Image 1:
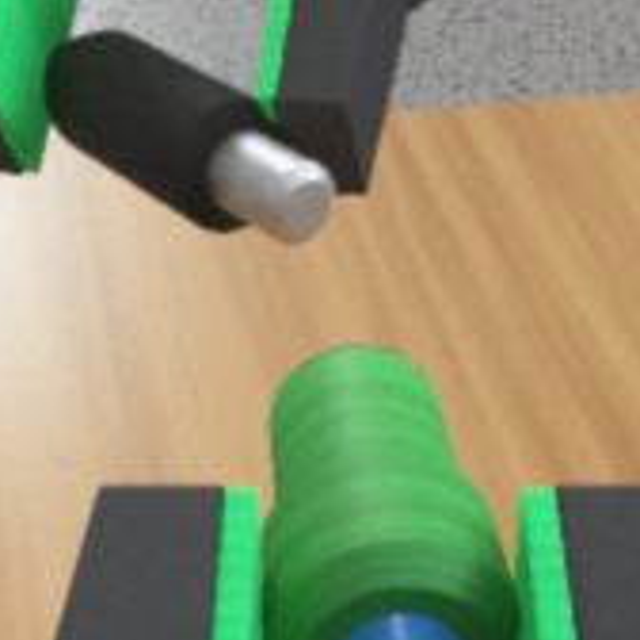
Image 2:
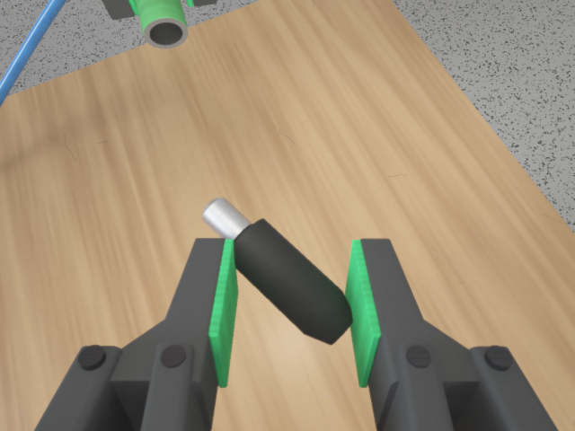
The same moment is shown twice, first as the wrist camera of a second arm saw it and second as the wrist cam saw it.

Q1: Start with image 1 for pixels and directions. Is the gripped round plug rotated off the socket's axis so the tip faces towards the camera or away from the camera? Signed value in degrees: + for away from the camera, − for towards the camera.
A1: 6

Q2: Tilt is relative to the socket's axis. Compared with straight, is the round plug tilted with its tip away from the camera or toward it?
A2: It's tilted with its tip away from the camera.

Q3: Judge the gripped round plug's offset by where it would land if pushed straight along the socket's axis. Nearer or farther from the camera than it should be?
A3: farther

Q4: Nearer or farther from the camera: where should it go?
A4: nearer
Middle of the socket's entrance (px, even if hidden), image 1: (355, 422)
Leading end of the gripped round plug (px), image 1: (307, 208)
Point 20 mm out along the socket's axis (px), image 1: (334, 304)
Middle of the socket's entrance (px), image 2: (166, 34)
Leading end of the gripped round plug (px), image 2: (210, 206)
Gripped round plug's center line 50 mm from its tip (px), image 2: (341, 329)
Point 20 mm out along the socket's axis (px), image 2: (180, 91)
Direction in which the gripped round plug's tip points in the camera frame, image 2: [-0.73, -0.66, 0.16]
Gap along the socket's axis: 54.1 mm
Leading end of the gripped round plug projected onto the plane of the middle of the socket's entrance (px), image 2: (172, 46)
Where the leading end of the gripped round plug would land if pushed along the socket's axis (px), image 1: (353, 488)

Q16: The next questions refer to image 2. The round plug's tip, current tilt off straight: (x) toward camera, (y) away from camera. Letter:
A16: y
